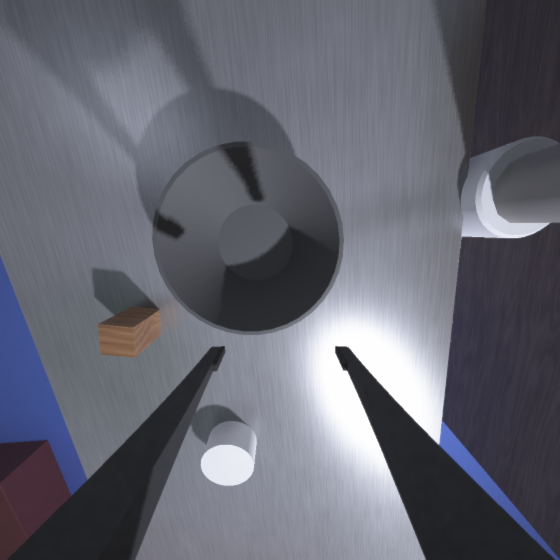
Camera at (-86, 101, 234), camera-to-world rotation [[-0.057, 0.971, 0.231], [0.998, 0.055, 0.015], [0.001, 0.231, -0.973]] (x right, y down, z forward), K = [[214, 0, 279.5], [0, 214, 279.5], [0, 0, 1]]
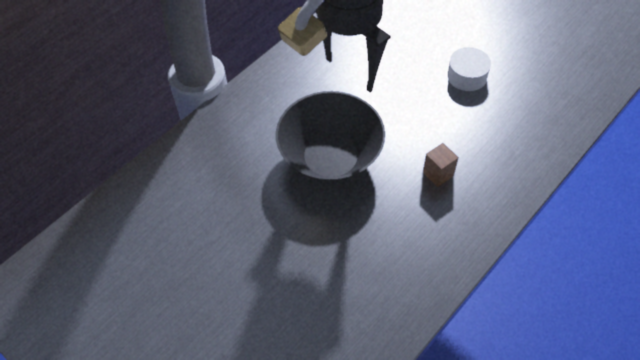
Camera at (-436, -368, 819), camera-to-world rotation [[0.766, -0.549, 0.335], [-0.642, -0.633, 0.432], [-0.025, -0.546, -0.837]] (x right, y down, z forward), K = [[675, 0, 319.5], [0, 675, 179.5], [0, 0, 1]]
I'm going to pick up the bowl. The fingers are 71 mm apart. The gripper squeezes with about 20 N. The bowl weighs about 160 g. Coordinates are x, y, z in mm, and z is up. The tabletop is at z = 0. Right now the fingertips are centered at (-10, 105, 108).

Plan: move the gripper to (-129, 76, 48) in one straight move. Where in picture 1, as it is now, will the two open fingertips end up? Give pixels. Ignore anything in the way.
(206, 171) and (296, 171)

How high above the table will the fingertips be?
48 mm

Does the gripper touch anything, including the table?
Yes.

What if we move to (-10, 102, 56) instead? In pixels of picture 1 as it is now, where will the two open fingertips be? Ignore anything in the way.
(236, 317) and (316, 316)

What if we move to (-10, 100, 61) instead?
(232, 319) and (314, 319)

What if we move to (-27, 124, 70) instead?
(260, 305) and (348, 305)

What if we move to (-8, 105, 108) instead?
(225, 350) and (334, 350)

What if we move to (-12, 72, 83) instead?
(189, 325) and (283, 325)

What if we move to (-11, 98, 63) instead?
(229, 318) and (312, 318)

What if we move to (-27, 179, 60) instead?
(325, 304) and (407, 304)

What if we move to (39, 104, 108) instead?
(224, 410) and (325, 410)
